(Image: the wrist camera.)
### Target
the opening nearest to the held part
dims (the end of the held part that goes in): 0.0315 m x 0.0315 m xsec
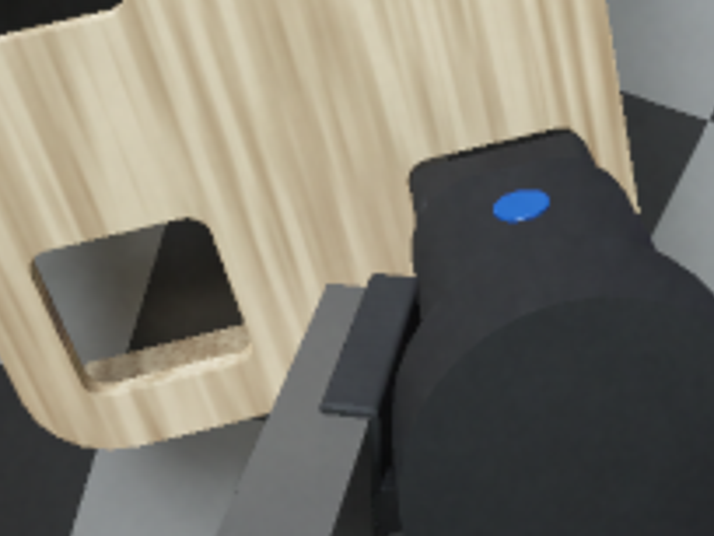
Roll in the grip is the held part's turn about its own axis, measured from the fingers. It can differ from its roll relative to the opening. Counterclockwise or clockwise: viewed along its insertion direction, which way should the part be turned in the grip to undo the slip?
It should be turned clockwise in the grip.
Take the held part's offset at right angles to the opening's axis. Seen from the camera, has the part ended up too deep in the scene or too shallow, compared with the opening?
Too shallow
